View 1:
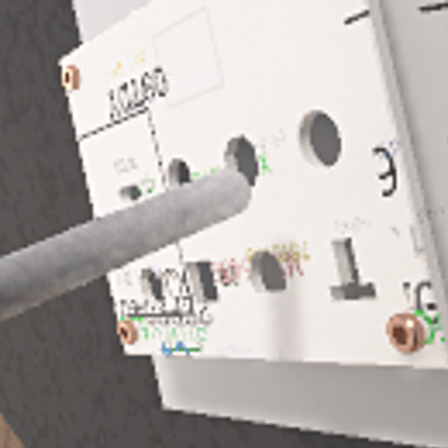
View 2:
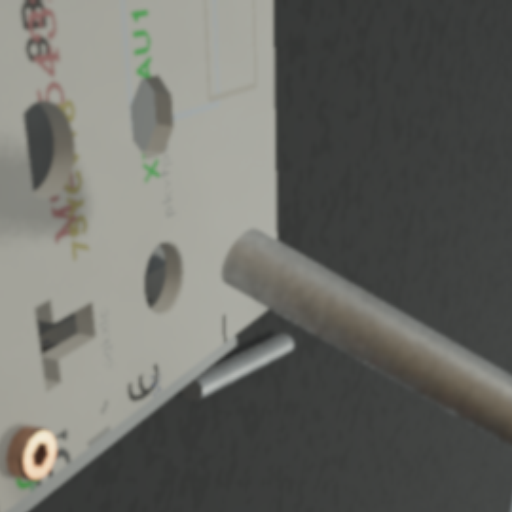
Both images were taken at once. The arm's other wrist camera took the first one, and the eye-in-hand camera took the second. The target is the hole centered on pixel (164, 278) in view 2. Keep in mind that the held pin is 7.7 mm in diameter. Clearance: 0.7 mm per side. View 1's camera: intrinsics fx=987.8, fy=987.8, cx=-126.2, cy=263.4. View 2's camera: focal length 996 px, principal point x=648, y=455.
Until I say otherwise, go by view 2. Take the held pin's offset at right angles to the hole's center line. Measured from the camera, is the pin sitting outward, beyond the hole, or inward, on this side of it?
Inward
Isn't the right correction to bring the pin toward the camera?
No
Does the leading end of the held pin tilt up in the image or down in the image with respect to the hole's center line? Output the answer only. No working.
Up
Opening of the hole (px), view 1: x=318, y=141
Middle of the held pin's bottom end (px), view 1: x=229, y=191
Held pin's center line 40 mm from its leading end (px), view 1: x=50, y=267
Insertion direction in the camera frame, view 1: [0.95, -0.21, 0.24]
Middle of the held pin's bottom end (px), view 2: x=241, y=256
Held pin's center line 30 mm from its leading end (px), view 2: x=456, y=380
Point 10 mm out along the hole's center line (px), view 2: x=240, y=292
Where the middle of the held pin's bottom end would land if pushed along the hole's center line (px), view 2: x=140, y=237
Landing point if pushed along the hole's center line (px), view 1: x=296, y=177
